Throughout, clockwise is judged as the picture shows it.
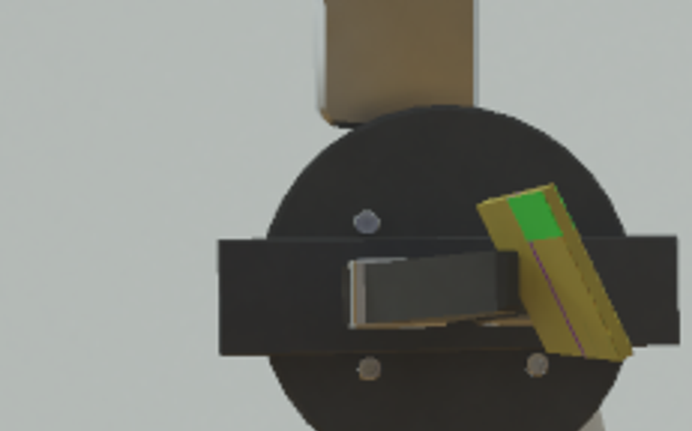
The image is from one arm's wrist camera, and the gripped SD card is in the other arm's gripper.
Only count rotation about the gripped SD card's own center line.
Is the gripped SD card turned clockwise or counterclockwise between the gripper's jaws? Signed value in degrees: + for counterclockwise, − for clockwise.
+26
